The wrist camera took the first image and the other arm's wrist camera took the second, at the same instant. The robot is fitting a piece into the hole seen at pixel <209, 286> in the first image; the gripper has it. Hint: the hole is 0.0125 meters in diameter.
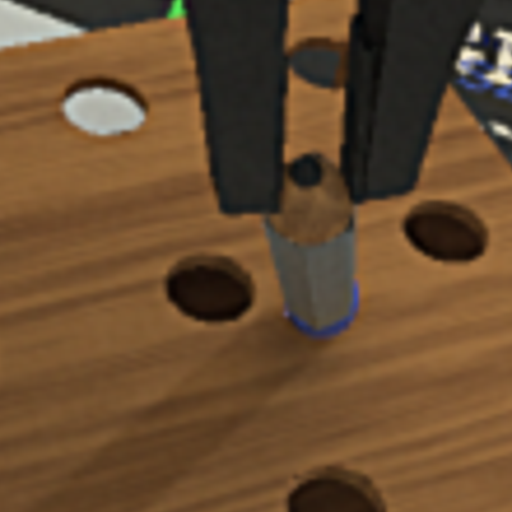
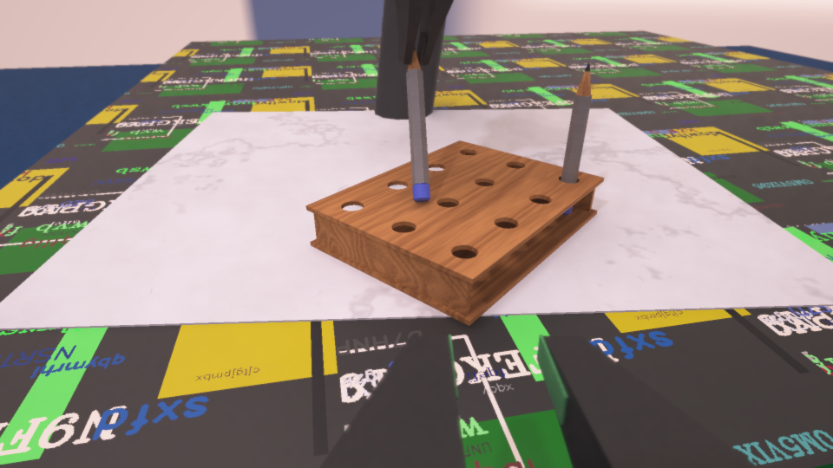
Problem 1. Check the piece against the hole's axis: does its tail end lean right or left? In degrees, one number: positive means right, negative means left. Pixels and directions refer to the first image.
-4

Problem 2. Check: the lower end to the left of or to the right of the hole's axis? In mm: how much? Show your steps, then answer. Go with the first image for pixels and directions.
Lower end at [321, 303], hole at [209, 286]
Gap along the axis ≈ 2.4 mm
Pushed straight in, it lands at [318, 314]
Its miss has a component of 112.1 px right
Scale that way ≈ 7.41 px/mm
Offset = 112.1 / 7.41 = 15.1 mm
Answer: right, 15.1 mm

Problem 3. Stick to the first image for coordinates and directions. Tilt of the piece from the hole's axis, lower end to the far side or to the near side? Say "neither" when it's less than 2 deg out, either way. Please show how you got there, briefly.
If it were straight, the piece would be seen about 43° from end-on
It's seen about 7° from end-on
Its tail end leans 43 - 7 = 36° to the near side, so its lower end points to the far side
Answer: far side
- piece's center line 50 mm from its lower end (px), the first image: [314, 243]
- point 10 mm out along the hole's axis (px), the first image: [221, 236]
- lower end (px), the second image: [421, 201]
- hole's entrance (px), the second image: [448, 202]
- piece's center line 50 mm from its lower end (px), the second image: [416, 114]
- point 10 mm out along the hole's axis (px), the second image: [448, 185]
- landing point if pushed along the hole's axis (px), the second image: [421, 205]
